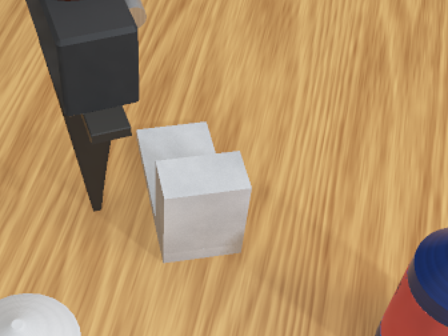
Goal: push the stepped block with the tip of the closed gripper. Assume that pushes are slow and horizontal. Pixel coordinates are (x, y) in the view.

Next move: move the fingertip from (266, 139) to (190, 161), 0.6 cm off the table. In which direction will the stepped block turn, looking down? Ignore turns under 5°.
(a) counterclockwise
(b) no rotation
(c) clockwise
a
